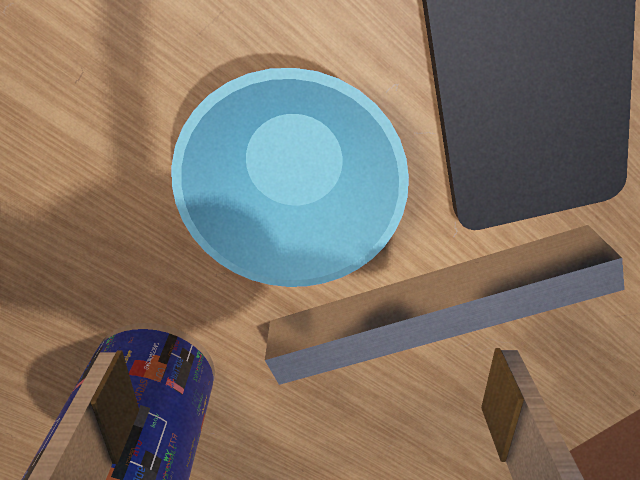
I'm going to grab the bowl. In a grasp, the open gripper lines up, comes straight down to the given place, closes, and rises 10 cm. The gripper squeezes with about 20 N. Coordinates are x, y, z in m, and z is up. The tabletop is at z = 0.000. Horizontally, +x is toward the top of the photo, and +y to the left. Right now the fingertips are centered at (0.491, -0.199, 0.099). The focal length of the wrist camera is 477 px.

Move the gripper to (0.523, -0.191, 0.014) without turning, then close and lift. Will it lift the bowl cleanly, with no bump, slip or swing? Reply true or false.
true

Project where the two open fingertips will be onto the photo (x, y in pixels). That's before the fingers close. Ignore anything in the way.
(168, 165) and (419, 163)

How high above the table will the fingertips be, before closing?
0.014 m

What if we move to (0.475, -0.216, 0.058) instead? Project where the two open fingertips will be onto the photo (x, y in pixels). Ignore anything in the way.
(222, 329) and (492, 327)
